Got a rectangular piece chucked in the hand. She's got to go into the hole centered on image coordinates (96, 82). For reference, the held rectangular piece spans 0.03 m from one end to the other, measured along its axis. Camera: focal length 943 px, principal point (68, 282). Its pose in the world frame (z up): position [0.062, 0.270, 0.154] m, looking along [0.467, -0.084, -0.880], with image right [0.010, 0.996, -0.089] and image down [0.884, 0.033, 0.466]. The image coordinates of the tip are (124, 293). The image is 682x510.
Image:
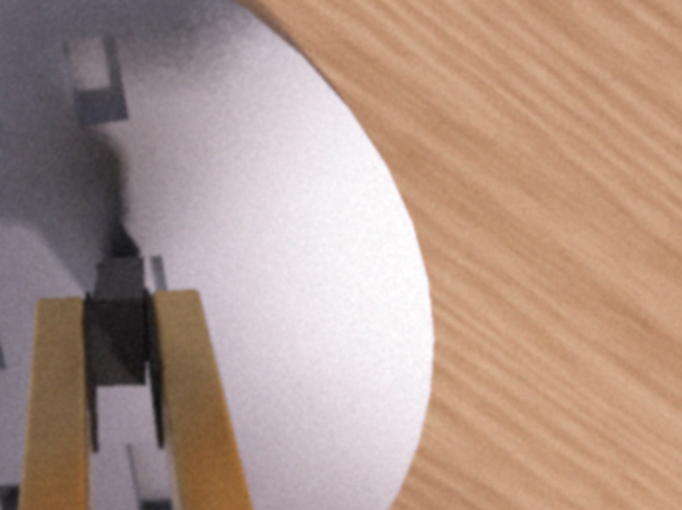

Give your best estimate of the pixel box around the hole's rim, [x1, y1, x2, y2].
[61, 34, 129, 127]
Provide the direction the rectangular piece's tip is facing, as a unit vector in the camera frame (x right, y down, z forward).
[0.08, -0.22, 0.97]
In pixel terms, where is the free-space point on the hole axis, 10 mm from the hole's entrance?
(91, 101)
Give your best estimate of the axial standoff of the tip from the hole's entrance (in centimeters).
0.31 cm
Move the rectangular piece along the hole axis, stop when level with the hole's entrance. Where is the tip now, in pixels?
(125, 285)
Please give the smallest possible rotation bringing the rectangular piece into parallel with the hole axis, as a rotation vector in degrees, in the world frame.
[0, 15, 0]
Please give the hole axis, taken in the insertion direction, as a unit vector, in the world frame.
[0.00, 0.00, -1.00]
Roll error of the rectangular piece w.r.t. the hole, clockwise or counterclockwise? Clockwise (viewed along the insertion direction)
Clockwise
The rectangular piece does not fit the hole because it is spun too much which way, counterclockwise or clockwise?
clockwise
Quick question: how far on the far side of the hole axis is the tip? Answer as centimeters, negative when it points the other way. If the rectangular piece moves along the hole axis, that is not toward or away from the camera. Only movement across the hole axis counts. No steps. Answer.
3.46
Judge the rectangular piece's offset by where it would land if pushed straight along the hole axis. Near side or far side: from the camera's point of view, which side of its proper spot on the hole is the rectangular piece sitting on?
Far side
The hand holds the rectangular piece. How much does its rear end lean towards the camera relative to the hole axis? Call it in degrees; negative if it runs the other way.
15.2
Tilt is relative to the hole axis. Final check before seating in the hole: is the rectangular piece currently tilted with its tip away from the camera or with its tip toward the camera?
It is tilted with its tip 15.2° away from the camera.
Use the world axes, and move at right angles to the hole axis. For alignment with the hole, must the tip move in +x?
No
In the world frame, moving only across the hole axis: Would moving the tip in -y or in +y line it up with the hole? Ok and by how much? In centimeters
-y, 0.52 cm
